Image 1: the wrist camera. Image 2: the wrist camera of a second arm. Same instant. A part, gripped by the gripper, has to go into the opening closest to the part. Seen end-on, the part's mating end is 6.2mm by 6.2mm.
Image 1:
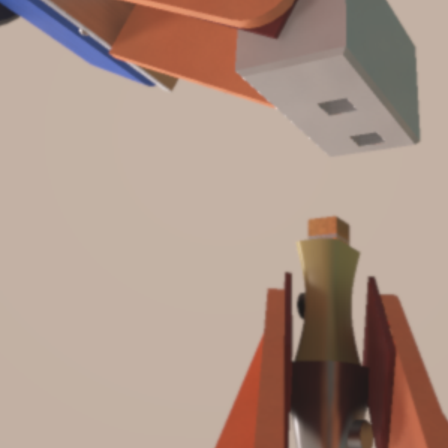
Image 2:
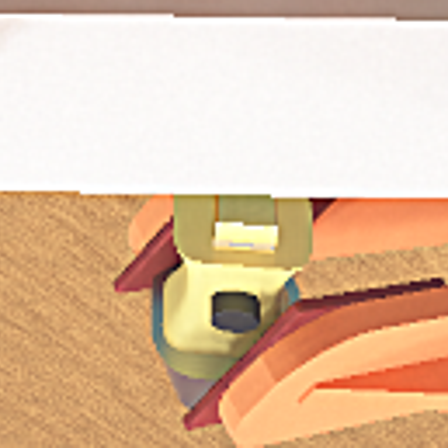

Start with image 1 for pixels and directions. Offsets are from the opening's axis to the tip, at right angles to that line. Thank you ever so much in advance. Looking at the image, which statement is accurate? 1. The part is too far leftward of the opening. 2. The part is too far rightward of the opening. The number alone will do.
1

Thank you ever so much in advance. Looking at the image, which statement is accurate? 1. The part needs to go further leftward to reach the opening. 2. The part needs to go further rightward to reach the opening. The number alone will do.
2

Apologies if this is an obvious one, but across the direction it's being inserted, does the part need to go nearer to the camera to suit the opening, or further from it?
further
